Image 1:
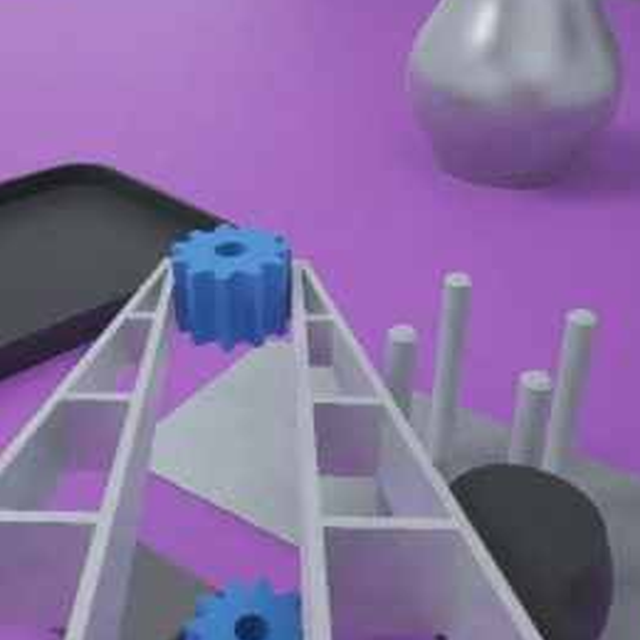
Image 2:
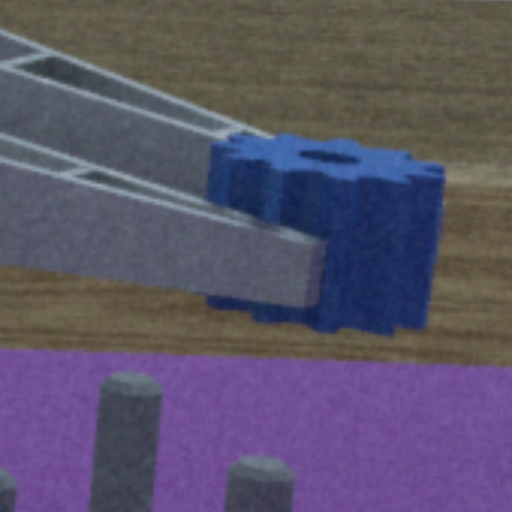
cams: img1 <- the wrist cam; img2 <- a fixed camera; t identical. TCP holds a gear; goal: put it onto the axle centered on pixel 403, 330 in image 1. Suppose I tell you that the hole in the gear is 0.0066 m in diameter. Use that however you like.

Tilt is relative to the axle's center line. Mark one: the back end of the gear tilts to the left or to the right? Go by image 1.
left
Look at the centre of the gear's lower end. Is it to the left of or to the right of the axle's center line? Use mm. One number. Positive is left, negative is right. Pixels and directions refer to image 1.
34.2
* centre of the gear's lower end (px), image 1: (234, 319)
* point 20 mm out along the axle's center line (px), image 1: (410, 241)
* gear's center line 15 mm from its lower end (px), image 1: (230, 253)
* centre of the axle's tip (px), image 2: (132, 377)
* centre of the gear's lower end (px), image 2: (310, 307)
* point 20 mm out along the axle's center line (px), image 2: (151, 179)
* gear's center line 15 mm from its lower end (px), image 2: (328, 165)
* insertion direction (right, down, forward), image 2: [-0.06, 0.98, 0.20]
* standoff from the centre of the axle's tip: 1.6 mm
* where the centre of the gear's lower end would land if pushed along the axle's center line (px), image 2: (309, 321)
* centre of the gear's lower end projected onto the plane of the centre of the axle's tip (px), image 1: (234, 325)
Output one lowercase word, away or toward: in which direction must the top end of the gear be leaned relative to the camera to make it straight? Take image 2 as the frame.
toward
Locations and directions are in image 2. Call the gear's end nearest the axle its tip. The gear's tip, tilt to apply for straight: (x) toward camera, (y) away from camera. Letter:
y
